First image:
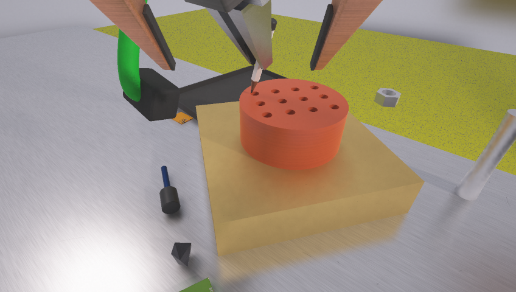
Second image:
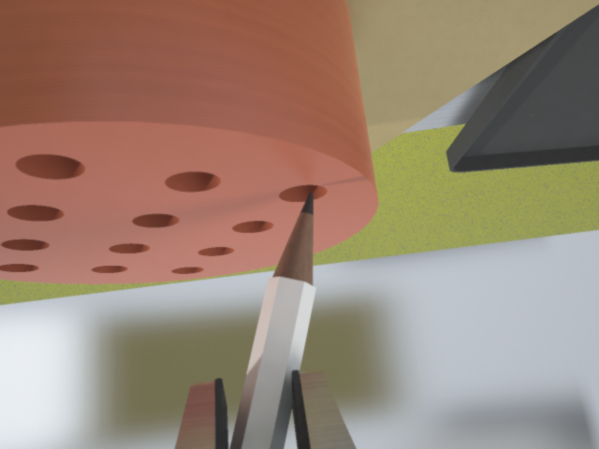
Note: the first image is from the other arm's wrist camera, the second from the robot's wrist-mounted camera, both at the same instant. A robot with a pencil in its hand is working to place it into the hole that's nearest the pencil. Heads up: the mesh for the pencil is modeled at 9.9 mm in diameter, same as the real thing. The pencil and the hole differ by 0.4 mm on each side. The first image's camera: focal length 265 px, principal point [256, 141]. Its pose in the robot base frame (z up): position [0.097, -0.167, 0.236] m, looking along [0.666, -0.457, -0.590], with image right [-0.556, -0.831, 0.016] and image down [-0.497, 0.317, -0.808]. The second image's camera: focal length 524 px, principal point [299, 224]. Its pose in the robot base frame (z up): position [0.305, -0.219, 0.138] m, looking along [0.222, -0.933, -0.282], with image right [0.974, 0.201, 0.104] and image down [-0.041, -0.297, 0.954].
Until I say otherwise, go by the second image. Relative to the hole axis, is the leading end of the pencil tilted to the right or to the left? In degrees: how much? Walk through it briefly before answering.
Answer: Leading end at [311, 193]
50 mm back along its center line: [258, 441]
If it were straight, that would be at [341, 446]
The difference has a component of 81.7 px to the left
At about 5.37 px/mm, that's 81.7 / 5.37 = 15.2 mm
Its rear end leans asin(15.2 / 50) = 18° that way, so its leading end points to the right
Final answer: right, 18 degrees

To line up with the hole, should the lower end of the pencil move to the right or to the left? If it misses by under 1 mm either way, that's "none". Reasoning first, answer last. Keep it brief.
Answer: Leading end at [311, 193], hole at [303, 193]
Gap along the axis ≈ 1.5 mm
Pushed straight in, it lands at [310, 187]
Its miss has a component of 8.1 px to the right
Scale that way ≈ 4.62 px/mm
Offset = 8.1 / 4.62 = 1.8 mm
Final answer: left

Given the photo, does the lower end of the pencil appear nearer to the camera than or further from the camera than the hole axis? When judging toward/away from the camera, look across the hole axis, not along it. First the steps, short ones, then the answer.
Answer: The second image: leading end at [311, 193], hole at [303, 193]
The first image: leading end at [251, 92], hole at [254, 93]
Let g be the gap along the axis, d the offset away from the second image's camera, and s the offset to the right in the second image
s ≈ 1.7 mm
In the second image it looks 0.1 mm out along the axis: 0.94 g + 0.34 d = 0.1
In the first image it looks -3.8 mm across the axis (right is positive): 0.66 d - 0.75 s = -3.8
Solving: g = 1.5 mm, d = -3.8 mm
Final answer: nearer
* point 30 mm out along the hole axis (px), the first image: [255, 68]
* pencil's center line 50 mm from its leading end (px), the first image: [262, 54]
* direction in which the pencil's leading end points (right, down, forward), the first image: [-0.24, 0.64, 0.73]
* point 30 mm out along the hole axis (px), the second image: [318, 331]
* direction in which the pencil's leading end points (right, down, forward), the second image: [0.20, -0.94, 0.27]
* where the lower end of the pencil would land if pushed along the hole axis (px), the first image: [251, 94]
